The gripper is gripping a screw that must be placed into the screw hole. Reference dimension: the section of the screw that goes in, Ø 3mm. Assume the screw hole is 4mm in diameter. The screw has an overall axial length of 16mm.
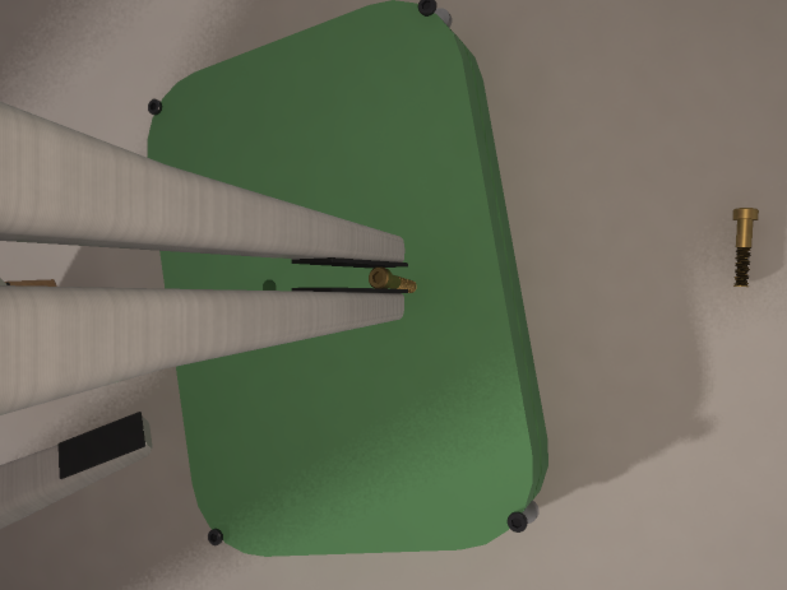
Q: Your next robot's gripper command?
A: Tilt the screw's rear end 6° down in the image and 4° closer to the camera, pivoting on its tip. Shift the screw 1.5 mm down in the image and 37.9 mm farther from the camera. Then guide it straight in.
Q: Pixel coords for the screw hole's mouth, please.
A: (269, 287)
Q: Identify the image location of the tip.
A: (410, 286)
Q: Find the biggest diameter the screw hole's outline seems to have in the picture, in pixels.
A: 16 px
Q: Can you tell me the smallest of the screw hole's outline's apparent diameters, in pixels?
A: 14 px
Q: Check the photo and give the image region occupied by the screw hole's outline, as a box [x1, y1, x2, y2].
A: [262, 279, 276, 295]
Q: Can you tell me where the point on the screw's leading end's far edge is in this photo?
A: (404, 286)
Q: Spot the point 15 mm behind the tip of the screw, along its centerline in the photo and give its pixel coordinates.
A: (379, 278)
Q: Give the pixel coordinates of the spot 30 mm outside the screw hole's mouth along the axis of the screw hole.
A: (192, 284)
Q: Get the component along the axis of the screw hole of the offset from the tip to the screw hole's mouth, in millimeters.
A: 1.6 mm
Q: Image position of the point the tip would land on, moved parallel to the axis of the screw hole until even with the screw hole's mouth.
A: (413, 287)
